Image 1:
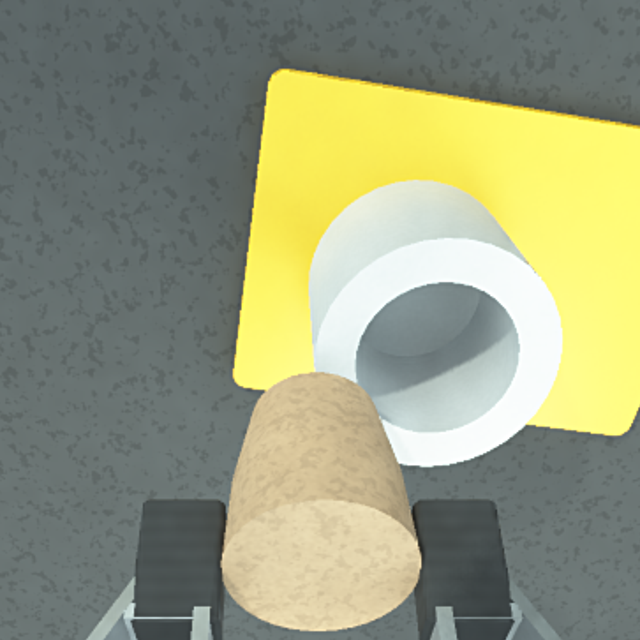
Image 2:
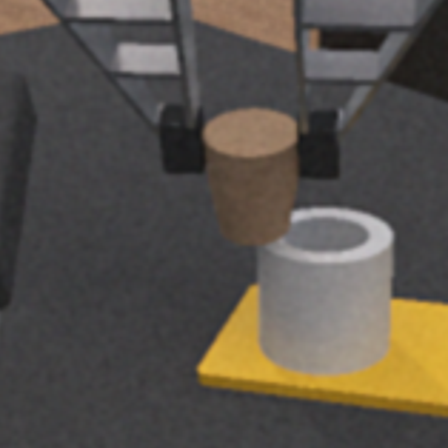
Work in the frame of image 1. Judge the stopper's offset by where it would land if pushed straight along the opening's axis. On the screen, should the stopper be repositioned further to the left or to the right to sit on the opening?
It should be repositioned further to the right.
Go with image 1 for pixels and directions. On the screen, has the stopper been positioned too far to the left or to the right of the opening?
It has been positioned too far to the left.
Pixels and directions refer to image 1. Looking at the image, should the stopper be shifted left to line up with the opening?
No
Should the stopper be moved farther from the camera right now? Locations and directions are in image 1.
No
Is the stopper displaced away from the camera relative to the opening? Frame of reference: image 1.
Yes
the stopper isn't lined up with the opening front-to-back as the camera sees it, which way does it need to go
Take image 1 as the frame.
forward, toward the camera
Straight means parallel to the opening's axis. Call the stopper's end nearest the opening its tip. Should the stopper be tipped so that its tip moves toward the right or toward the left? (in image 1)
Its tip should move toward the left.
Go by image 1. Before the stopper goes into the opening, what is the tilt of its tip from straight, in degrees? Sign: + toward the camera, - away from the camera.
+10°
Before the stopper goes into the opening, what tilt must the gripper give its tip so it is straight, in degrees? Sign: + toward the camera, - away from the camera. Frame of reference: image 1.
-10°
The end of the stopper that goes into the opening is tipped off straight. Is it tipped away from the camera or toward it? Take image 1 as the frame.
toward
